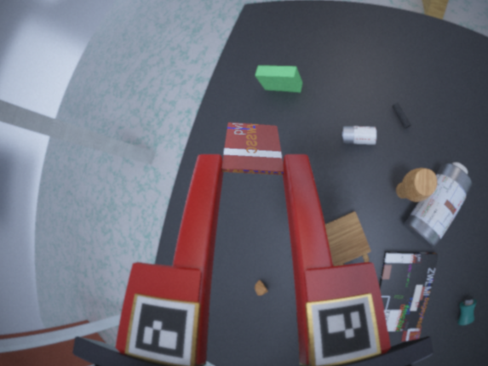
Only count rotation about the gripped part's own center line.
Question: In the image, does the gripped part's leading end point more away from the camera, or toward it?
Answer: away

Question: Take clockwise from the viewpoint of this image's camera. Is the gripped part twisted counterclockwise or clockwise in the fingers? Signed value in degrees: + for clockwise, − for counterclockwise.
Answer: 4.9
